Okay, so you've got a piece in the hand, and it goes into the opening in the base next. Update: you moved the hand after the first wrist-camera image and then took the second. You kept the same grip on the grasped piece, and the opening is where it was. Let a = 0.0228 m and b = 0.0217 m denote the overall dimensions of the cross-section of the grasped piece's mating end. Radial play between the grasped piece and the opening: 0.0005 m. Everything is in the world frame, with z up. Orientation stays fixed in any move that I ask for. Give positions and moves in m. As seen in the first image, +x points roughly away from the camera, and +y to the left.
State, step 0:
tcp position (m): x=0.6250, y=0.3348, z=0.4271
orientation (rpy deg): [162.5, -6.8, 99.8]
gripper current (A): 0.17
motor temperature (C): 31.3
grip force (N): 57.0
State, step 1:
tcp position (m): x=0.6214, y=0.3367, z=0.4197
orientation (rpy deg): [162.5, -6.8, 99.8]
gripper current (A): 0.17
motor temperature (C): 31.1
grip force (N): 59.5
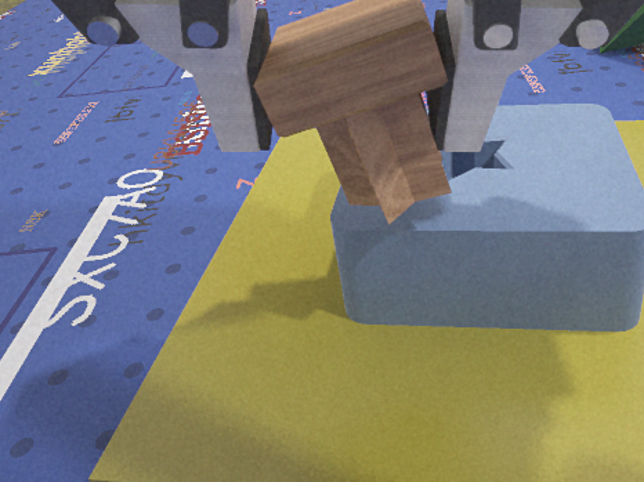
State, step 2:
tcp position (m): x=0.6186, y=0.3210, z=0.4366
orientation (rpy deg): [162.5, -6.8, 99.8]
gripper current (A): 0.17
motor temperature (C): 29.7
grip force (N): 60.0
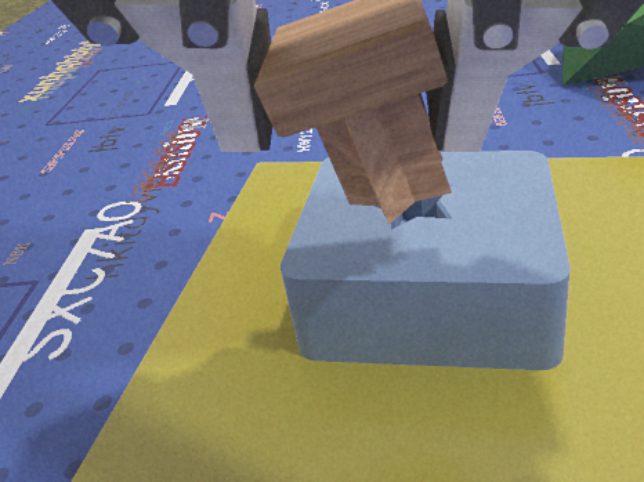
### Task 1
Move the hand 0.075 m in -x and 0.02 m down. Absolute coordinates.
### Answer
x=0.5436, y=0.3210, z=0.4166
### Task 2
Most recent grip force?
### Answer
60.0 N
